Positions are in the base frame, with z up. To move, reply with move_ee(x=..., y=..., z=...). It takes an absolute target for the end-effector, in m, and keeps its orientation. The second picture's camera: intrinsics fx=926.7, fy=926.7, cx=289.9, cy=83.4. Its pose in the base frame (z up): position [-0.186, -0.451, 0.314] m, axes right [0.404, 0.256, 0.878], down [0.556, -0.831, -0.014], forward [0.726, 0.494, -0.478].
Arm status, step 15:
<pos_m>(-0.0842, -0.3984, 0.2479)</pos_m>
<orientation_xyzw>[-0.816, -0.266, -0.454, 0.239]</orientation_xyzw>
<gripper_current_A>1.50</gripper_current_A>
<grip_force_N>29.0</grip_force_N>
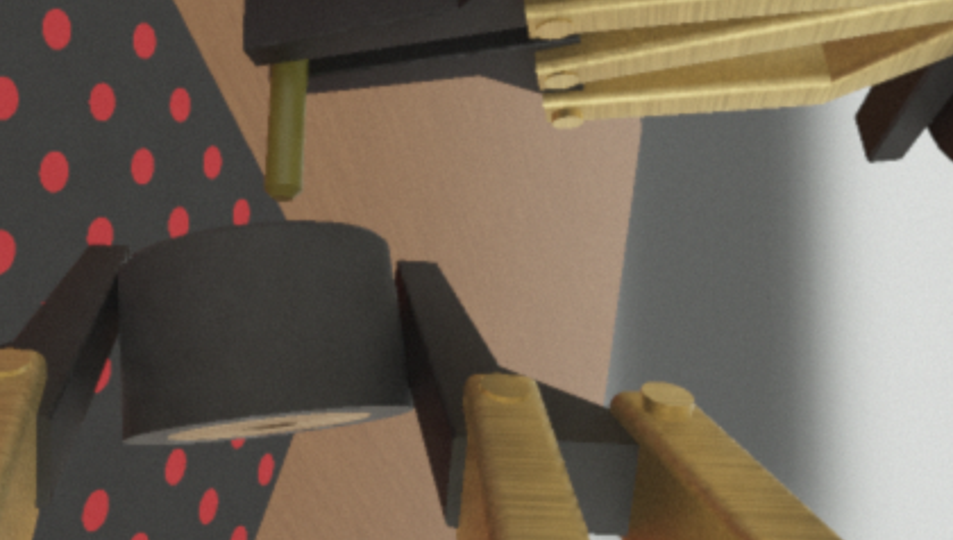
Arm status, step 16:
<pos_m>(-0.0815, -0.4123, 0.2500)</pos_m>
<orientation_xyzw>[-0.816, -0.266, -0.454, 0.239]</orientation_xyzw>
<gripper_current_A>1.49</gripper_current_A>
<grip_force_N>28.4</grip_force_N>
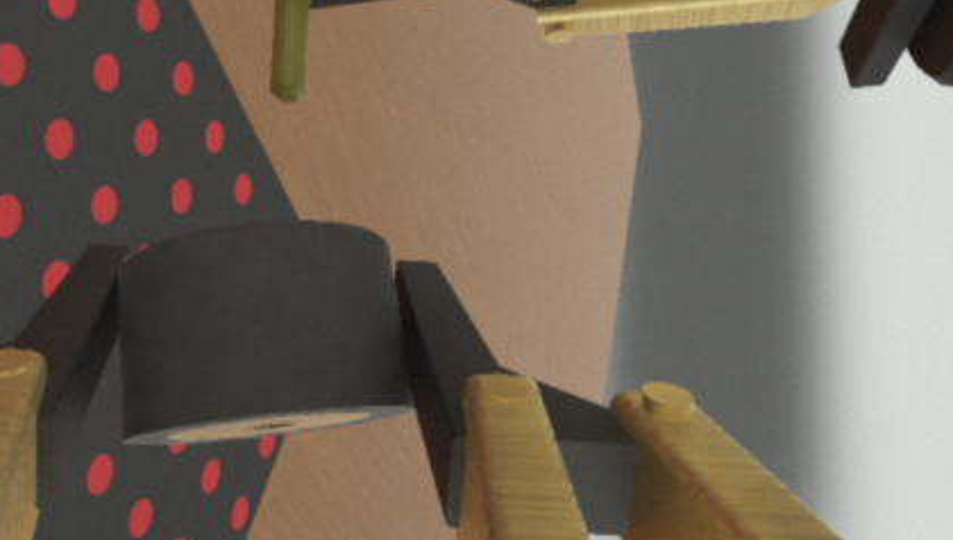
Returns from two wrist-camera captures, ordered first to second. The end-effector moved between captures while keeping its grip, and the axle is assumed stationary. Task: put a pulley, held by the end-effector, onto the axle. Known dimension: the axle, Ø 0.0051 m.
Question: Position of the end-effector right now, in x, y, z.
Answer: (-0.0815, -0.4123, 0.2500)
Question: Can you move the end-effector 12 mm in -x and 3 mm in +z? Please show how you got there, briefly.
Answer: Now at (-0.0815, -0.4123, 0.2500)
Move by (-0.0120, 0.0000, 0.0030)
x: -0.0815 - 0.0120 = -0.0935
y: -0.4123 + 0.0000 = -0.4123
z: 0.2500 + 0.0030 = 0.2530
Answer: move_ee(x=-0.0935, y=-0.4123, z=0.2530)
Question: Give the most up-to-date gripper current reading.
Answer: 1.49 A
